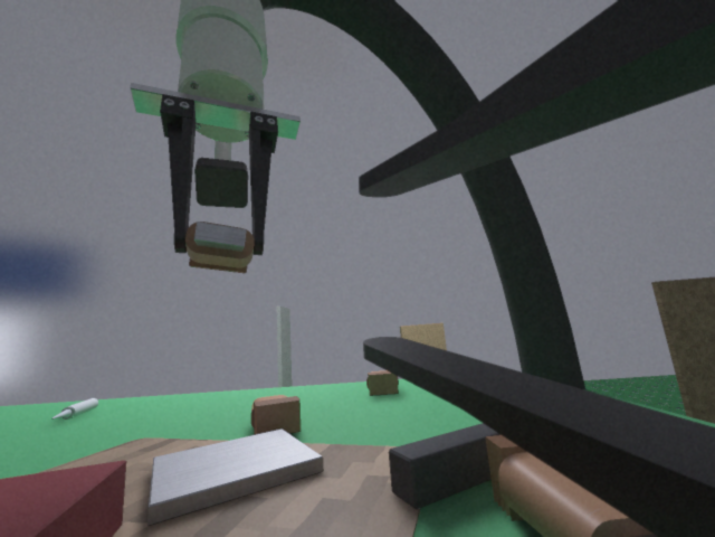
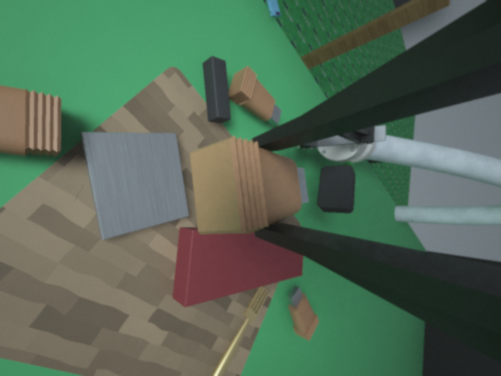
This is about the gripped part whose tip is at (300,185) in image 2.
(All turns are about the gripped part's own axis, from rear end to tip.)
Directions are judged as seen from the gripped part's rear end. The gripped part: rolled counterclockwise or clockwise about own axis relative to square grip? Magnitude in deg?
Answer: 7 degrees counterclockwise
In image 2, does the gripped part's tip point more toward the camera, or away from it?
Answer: away
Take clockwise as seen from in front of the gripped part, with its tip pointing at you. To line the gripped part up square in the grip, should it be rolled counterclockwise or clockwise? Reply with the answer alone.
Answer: counterclockwise
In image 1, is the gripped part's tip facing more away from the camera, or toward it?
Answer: toward
